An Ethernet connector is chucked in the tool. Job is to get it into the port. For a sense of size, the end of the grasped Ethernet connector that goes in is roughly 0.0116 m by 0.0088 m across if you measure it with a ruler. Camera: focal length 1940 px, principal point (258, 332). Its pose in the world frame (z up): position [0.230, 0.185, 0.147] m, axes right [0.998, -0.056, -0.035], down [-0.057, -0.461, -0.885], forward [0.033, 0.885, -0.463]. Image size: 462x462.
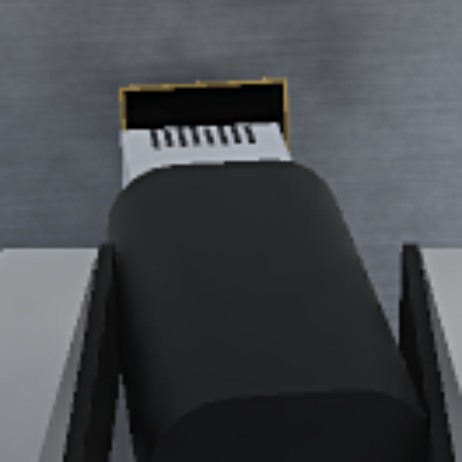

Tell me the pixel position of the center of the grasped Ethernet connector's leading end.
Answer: (199, 166)
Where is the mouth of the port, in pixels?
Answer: (205, 131)
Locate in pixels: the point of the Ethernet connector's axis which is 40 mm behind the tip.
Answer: (274, 434)
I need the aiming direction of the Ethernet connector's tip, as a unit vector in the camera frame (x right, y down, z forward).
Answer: [-0.13, -0.46, 0.88]
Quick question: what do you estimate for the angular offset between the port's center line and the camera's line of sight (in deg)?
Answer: 21.6 deg
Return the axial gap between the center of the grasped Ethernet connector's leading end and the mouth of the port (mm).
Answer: 6.8 mm
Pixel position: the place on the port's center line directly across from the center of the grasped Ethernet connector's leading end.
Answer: (208, 164)
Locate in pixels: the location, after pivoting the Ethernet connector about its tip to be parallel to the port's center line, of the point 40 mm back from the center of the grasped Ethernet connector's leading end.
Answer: (220, 439)
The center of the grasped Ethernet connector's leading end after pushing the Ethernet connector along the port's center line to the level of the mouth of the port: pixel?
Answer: (197, 133)
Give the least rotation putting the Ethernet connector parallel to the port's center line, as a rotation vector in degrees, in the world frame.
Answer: [0, 0, -4]
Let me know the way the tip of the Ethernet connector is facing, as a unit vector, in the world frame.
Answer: [-0.08, 1.00, 0.00]
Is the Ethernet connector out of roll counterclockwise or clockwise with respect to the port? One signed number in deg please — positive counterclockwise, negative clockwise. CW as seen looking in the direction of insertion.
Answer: -2.0
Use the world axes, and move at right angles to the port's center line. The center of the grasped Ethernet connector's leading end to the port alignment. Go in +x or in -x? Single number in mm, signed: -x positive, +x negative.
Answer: -0.7
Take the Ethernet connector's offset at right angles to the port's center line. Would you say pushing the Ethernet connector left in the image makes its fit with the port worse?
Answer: Yes
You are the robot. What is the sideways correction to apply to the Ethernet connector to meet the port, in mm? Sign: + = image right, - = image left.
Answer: +0.7 mm
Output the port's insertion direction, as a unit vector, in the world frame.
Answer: [0.00, 1.00, 0.00]
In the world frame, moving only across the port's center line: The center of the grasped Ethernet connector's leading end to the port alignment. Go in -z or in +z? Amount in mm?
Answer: +z, 0.1 mm
